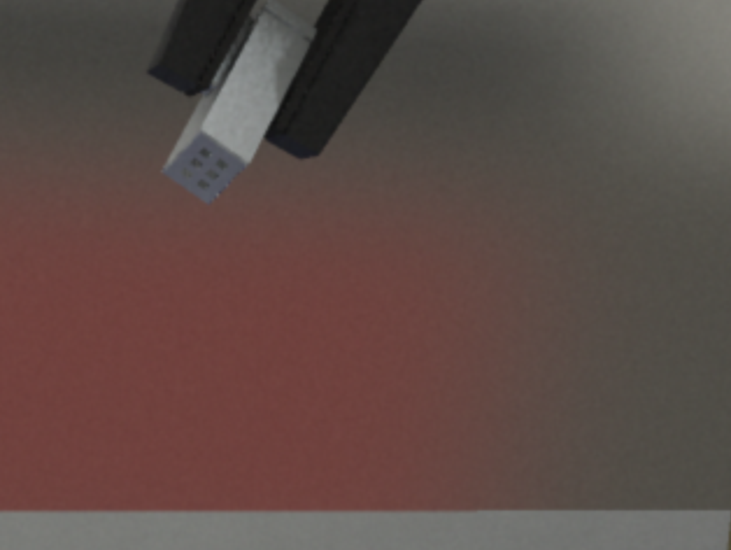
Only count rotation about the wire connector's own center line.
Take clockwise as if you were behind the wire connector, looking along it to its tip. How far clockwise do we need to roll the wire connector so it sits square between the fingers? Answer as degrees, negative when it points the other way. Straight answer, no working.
4
